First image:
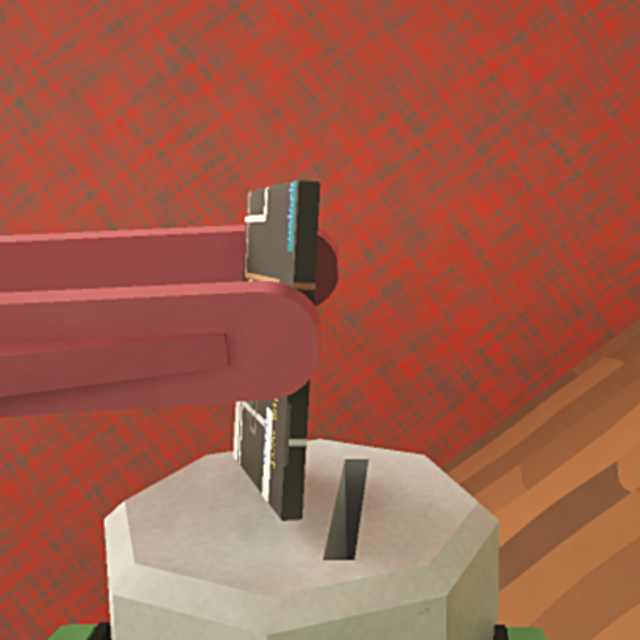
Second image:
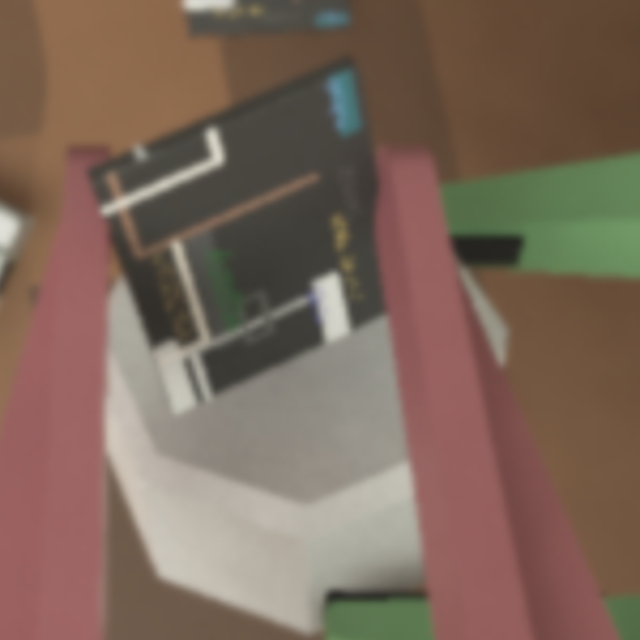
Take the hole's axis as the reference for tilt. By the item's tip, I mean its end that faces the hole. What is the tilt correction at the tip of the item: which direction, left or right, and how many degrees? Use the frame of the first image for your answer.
Right, 4°
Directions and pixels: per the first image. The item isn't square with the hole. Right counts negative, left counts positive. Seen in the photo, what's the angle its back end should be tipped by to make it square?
4°
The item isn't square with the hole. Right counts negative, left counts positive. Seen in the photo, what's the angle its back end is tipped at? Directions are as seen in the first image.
-4°
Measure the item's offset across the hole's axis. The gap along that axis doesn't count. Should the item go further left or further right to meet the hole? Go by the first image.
right
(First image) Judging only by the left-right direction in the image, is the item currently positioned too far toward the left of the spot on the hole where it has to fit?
Yes
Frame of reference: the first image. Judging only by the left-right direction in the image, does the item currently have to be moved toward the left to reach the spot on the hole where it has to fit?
No
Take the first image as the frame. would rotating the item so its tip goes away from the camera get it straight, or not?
yes
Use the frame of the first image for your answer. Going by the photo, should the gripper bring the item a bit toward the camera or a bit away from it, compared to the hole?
A bit toward the camera, 2.4 mm.
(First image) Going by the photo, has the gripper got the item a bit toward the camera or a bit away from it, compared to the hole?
A bit away from the camera, 2.4 mm.
